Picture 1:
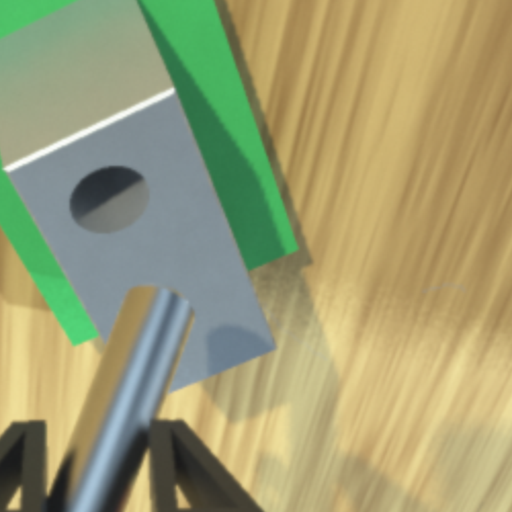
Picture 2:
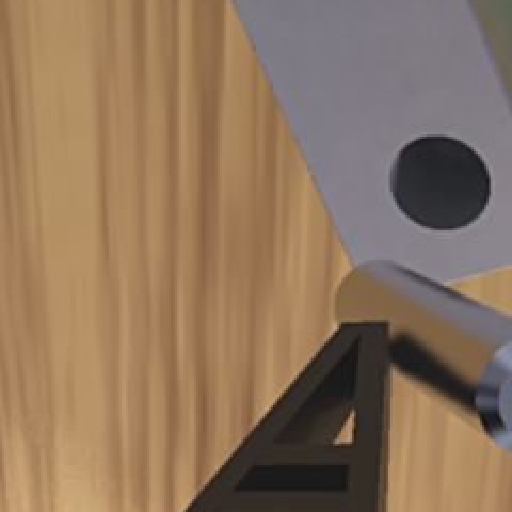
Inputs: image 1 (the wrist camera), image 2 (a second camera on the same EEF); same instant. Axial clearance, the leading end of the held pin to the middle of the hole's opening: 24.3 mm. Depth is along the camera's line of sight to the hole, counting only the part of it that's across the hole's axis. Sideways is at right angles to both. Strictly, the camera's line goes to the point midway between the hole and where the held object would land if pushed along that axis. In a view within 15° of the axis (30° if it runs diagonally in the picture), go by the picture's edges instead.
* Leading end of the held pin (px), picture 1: (162, 298)
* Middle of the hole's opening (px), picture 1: (109, 200)
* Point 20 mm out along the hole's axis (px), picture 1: (140, 293)
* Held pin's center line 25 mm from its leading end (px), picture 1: (97, 473)
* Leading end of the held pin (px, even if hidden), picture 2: (374, 303)
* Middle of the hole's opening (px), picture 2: (439, 183)
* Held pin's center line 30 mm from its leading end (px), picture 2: (480, 364)
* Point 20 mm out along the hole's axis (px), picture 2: (401, 263)
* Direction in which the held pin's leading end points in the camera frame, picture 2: [-0.30, -0.20, 0.93]
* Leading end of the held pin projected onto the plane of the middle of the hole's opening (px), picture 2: (423, 203)
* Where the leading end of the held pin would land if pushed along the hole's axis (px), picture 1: (123, 184)
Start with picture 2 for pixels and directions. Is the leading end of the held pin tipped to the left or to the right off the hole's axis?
Left
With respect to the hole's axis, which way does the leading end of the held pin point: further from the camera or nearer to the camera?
Further
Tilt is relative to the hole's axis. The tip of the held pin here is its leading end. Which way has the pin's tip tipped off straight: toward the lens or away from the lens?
Away from the lens, by 30°.
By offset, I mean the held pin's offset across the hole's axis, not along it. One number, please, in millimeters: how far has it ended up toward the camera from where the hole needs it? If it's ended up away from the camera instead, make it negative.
-3.0 mm
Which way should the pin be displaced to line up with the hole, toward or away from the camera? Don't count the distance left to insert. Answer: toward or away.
toward
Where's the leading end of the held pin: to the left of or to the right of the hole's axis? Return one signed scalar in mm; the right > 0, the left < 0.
-0.7
